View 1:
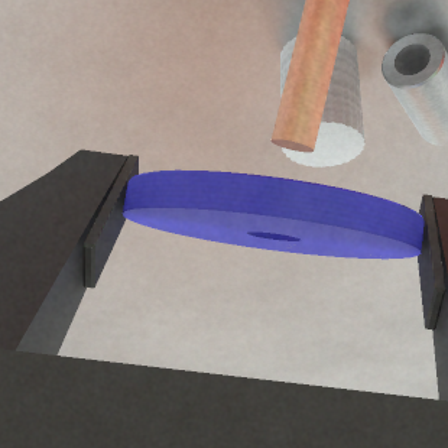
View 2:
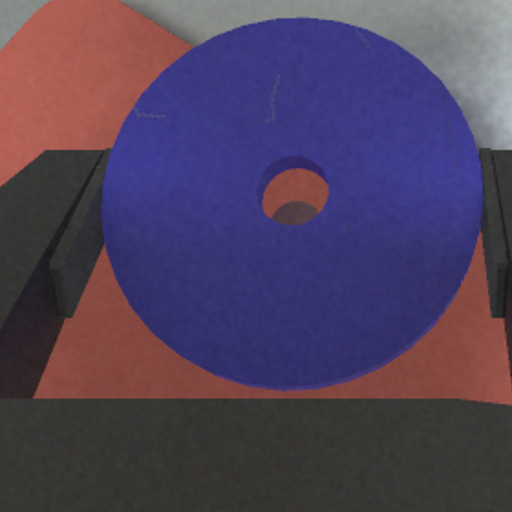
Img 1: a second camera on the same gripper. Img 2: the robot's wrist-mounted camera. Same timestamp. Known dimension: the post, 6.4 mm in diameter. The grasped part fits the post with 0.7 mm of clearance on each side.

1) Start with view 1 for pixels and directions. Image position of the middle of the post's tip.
(292, 145)
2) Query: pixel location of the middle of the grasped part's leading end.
(278, 203)
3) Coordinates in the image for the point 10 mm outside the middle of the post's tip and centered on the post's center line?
(276, 213)
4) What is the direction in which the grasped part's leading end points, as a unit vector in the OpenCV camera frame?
[0.12, -0.96, 0.24]
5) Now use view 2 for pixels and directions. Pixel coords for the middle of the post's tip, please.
(296, 226)
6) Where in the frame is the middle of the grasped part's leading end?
(297, 201)
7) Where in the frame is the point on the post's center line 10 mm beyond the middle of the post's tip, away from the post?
(296, 202)
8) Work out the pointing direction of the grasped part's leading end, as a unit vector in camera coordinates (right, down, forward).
[0.00, 0.35, 0.94]
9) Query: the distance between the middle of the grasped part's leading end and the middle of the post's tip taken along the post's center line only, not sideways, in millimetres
8.5
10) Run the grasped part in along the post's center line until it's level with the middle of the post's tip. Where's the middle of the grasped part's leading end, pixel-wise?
(296, 221)
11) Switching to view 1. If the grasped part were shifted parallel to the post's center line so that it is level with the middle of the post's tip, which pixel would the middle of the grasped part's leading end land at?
(292, 146)
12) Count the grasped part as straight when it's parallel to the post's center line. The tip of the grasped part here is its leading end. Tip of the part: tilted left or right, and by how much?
Left by 5°
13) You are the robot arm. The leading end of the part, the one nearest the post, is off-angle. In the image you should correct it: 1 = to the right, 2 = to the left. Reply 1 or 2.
1
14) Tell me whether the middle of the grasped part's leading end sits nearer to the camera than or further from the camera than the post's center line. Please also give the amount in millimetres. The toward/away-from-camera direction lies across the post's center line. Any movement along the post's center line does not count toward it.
0.6 mm further
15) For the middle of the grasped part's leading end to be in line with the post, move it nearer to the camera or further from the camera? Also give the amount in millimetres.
0.6 mm nearer
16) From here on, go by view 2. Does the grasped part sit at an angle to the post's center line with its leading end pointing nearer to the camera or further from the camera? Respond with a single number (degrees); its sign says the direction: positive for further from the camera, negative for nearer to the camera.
+1
